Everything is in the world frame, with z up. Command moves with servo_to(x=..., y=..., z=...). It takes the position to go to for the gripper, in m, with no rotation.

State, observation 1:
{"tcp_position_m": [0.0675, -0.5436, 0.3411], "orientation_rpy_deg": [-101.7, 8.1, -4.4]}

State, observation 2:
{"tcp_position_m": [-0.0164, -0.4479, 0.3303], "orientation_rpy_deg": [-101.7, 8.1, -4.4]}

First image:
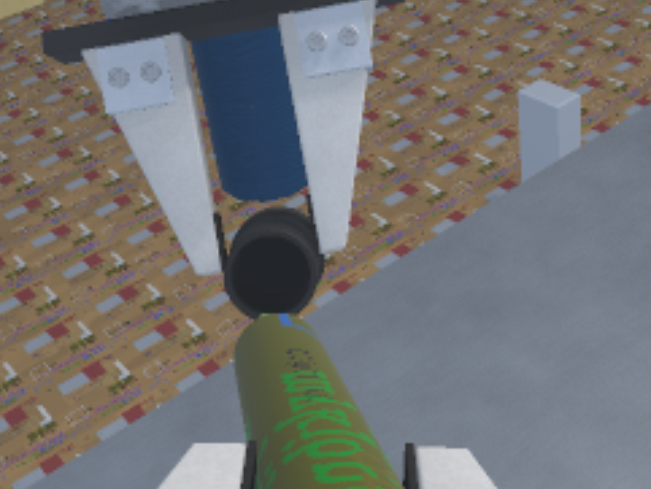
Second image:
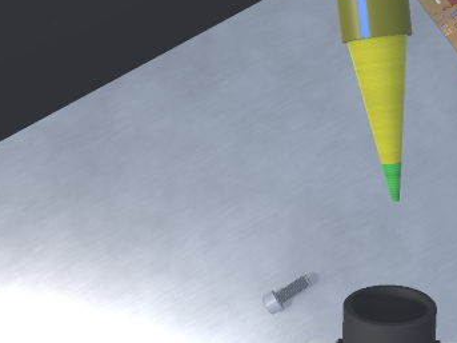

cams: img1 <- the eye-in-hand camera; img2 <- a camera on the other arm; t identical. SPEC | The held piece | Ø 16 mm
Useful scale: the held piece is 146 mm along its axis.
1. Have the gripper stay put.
servo_to(x=-0.0164, y=-0.4479, z=0.3303)
